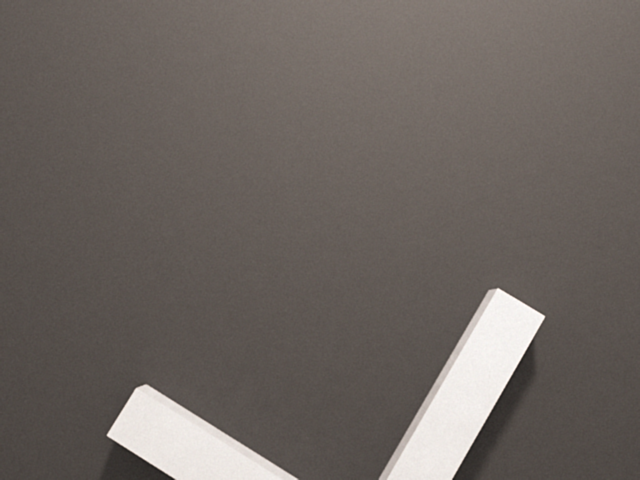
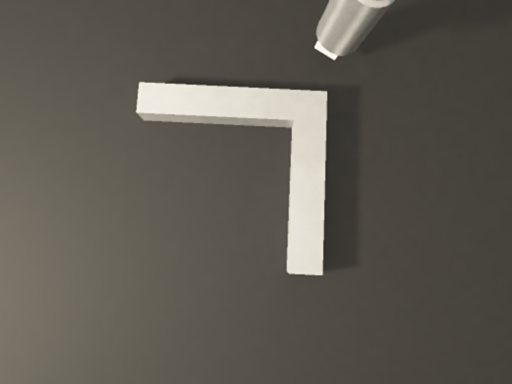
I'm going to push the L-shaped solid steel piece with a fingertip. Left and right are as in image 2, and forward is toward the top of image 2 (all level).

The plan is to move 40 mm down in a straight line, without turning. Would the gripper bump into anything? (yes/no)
yes
